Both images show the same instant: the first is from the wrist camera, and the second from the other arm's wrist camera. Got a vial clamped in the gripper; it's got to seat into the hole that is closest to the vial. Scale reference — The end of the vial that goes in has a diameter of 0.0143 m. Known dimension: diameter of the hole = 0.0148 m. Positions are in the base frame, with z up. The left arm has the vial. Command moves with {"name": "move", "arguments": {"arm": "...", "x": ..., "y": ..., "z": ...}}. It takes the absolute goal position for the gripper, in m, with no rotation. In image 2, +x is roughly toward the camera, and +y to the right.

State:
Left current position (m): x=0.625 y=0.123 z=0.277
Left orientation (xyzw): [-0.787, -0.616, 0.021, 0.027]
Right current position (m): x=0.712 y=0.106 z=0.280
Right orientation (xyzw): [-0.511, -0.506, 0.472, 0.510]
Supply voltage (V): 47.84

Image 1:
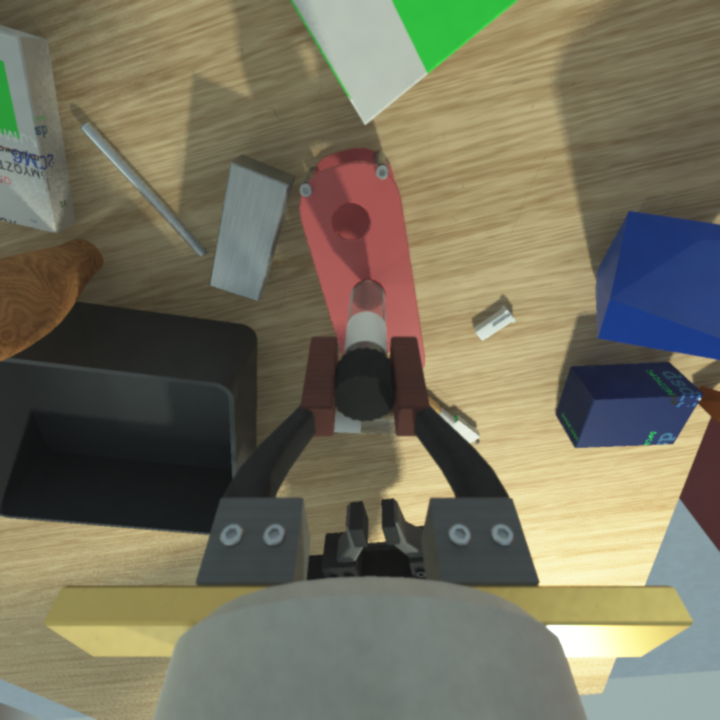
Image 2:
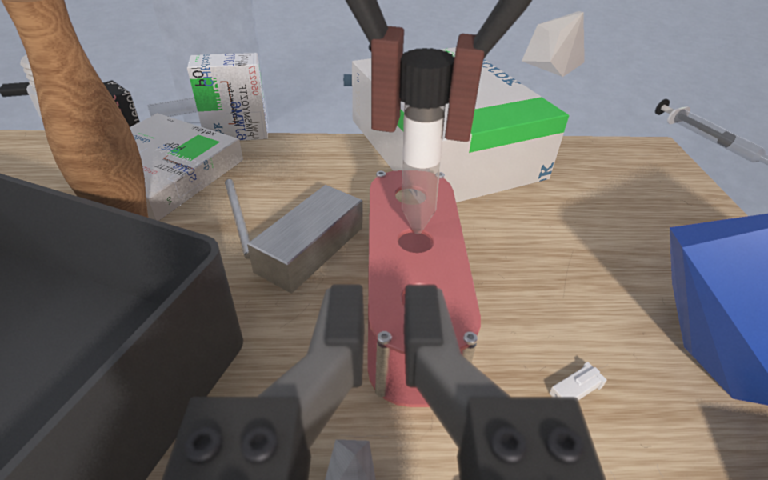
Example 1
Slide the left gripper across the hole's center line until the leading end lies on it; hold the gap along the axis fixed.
{"name": "move", "arguments": {"arm": "left", "x": 0.630, "y": 0.122, "z": 0.277}}

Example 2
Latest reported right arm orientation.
[-0.511, -0.506, 0.472, 0.510]
